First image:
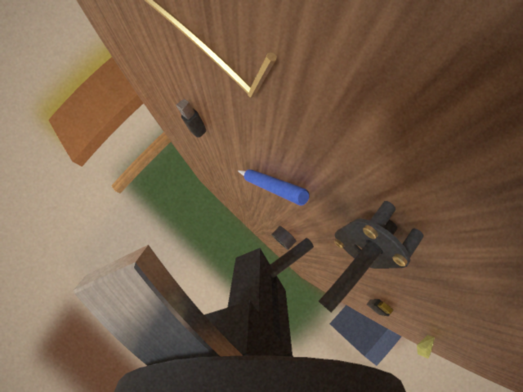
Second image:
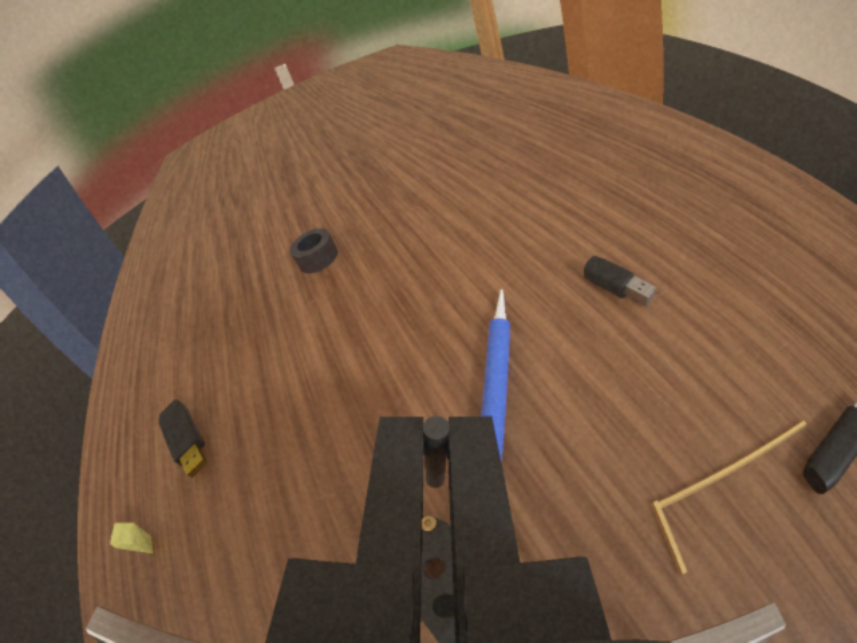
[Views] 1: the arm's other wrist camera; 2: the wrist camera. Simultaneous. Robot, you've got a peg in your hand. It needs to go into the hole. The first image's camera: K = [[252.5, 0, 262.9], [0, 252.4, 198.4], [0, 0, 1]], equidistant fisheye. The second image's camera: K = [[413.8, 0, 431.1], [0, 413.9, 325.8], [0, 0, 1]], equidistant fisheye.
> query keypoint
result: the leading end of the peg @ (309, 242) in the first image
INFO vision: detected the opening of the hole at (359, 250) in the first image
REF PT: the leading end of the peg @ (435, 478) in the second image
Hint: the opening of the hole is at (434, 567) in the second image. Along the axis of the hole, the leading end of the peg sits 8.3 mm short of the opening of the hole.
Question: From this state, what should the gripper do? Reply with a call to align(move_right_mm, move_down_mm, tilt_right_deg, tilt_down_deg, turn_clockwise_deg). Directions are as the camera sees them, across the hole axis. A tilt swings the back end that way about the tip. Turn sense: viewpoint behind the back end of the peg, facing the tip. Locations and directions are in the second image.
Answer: align(-2.2, 27.6, -14, -1, 0)
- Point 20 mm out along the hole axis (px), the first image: (328, 286)
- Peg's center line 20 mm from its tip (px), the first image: (277, 266)
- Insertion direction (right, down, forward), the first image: [0.69, -0.71, 0.17]
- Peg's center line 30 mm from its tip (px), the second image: (436, 441)
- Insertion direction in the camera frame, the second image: [0.24, 0.64, 0.73]
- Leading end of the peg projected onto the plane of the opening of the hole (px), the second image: (440, 486)
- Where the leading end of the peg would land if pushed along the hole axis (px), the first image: (320, 230)
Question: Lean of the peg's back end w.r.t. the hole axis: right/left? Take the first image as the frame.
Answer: Left
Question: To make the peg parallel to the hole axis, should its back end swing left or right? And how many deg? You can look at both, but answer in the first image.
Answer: Right, 9.5°
